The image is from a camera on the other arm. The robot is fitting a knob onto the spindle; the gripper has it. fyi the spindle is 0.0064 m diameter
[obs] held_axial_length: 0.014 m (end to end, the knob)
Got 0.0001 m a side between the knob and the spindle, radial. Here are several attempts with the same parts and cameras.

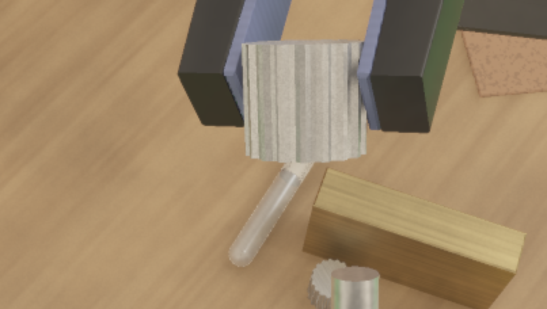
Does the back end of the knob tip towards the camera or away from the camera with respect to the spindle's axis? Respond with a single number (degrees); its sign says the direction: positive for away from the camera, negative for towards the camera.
2
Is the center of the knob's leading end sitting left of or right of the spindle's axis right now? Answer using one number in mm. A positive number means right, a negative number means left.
-6.4
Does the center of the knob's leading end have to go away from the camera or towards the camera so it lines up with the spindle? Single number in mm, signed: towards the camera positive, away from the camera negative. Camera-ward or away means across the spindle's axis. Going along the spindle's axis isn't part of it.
2.2
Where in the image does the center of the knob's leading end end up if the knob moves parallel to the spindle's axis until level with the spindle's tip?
(307, 269)
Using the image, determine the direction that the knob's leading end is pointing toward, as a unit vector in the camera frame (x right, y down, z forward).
[0.02, 0.94, 0.34]

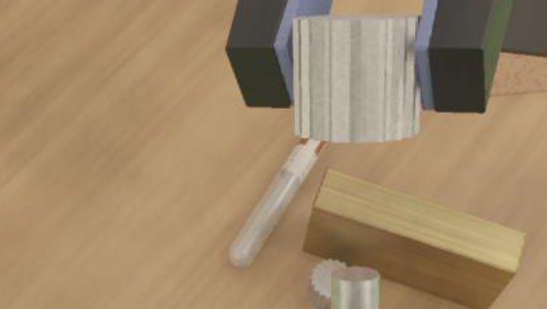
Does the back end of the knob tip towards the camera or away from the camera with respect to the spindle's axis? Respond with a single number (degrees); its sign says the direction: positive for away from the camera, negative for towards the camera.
0
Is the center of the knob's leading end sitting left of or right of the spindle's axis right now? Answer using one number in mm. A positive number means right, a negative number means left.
0.0
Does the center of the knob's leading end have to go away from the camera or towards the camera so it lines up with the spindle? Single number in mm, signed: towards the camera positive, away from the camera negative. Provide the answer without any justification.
0.0
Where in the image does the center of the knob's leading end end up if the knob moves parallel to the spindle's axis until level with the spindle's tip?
(355, 273)
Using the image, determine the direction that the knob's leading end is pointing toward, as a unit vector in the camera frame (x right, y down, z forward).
[0.02, 0.93, 0.37]

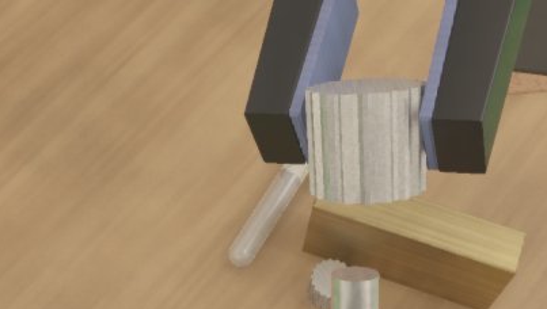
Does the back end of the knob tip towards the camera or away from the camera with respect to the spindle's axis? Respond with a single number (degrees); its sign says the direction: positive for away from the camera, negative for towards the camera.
-1
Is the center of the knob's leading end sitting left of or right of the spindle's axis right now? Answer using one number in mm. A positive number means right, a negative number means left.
1.6
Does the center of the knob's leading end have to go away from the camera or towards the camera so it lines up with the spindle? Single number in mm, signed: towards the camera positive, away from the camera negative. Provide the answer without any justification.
5.9
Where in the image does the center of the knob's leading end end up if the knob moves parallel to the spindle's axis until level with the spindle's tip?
(366, 260)
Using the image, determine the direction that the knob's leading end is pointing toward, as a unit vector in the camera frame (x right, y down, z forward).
[0.06, 0.92, 0.38]

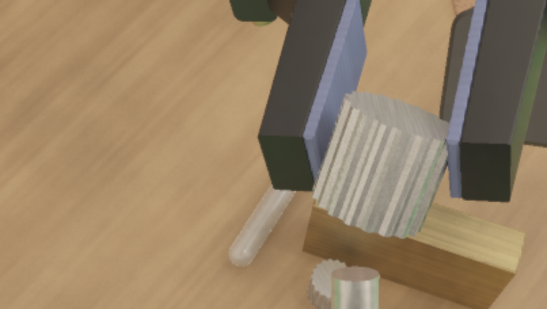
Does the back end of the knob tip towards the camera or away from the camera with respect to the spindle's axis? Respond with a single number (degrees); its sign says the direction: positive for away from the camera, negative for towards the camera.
-7
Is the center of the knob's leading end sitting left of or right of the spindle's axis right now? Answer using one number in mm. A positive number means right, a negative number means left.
1.4
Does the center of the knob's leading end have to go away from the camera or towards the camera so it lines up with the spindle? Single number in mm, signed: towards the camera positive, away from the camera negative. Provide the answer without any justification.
5.5
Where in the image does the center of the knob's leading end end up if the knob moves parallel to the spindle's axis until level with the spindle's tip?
(365, 261)
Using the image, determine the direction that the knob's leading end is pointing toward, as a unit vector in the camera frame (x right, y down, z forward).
[-0.29, 0.83, 0.48]

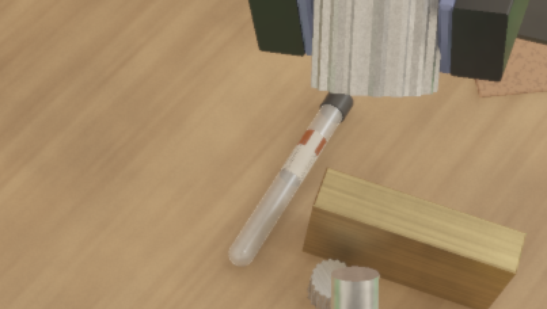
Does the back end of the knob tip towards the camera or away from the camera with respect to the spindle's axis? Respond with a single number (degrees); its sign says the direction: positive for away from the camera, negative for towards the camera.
-1
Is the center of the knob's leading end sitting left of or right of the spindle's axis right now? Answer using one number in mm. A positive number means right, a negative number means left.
2.1
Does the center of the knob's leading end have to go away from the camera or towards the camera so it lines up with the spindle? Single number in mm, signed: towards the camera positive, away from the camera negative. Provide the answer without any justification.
0.6
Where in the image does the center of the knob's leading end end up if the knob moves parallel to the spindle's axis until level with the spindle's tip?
(370, 272)
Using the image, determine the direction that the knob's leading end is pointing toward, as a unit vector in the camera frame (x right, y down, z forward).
[-0.03, 0.92, 0.38]

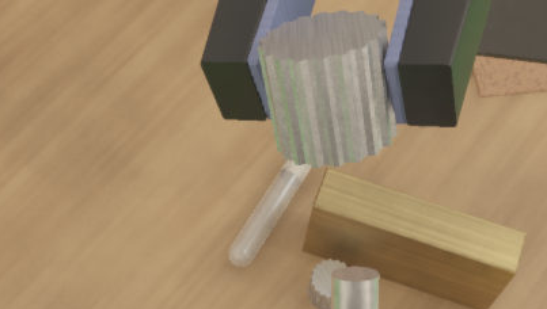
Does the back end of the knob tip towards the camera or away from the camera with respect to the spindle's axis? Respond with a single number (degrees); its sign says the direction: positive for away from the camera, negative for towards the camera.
-17
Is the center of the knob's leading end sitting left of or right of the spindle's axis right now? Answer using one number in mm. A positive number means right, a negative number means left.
-2.5
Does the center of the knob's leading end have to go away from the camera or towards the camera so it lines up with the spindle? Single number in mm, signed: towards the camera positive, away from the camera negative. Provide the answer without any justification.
2.9
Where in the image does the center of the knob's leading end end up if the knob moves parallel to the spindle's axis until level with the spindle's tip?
(336, 267)
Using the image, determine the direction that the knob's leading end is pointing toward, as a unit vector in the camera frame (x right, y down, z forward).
[0.17, 0.78, 0.61]

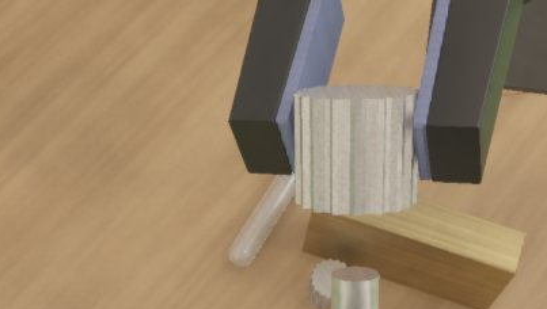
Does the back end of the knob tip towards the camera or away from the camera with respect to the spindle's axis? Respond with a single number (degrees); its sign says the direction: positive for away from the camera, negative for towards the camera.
0
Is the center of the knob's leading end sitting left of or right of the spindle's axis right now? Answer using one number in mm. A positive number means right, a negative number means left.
0.0
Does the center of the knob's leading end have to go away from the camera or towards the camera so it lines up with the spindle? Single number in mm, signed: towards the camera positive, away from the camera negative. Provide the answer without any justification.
-0.1
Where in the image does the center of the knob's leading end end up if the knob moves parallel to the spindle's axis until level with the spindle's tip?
(355, 274)
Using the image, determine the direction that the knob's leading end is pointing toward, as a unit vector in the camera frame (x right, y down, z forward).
[0.02, 0.93, 0.37]

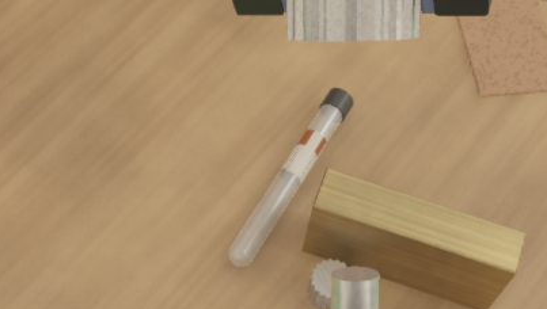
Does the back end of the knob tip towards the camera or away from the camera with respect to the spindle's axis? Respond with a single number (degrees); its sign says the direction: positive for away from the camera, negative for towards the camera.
2
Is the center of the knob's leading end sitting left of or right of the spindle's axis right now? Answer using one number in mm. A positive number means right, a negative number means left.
-0.5
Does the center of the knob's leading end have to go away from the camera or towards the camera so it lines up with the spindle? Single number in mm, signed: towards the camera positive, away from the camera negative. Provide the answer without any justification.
-1.8
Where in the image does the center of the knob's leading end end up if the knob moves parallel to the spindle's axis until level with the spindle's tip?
(350, 278)
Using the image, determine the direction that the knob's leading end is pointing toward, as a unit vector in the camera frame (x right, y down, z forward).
[0.02, 0.94, 0.34]
